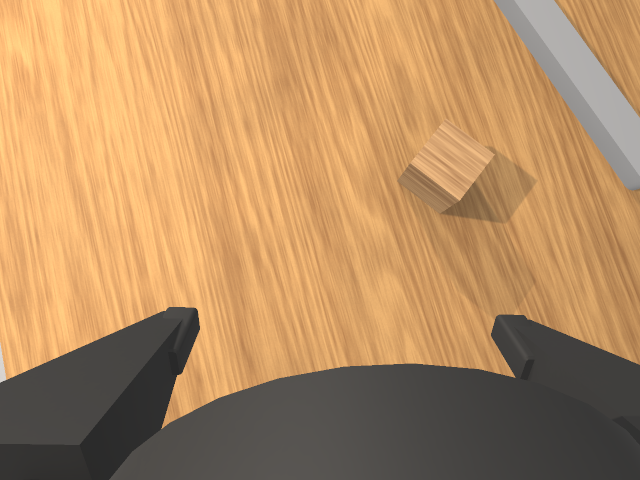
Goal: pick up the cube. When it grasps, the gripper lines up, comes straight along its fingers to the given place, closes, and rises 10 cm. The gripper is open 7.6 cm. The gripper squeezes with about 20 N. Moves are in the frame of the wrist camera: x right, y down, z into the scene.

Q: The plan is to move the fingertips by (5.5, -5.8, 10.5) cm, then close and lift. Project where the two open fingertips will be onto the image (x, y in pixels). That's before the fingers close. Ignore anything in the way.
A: (366, 167) and (510, 171)

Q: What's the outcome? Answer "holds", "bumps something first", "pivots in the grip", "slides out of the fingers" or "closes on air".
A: holds

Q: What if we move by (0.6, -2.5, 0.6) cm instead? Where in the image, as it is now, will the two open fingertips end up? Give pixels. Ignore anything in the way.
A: (227, 223) and (505, 231)

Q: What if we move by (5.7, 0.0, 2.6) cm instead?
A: (401, 302) and (632, 308)
